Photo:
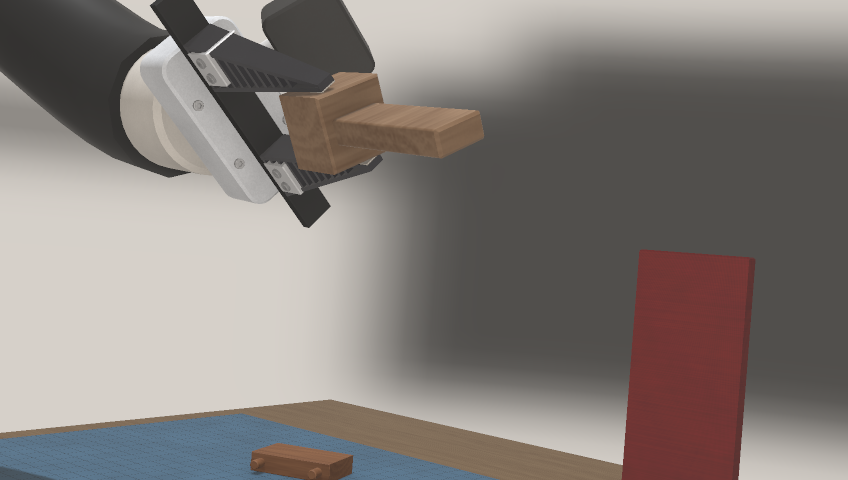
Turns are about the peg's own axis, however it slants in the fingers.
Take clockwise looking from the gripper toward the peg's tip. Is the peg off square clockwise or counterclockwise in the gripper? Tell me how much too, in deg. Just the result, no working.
counterclockwise, 20°
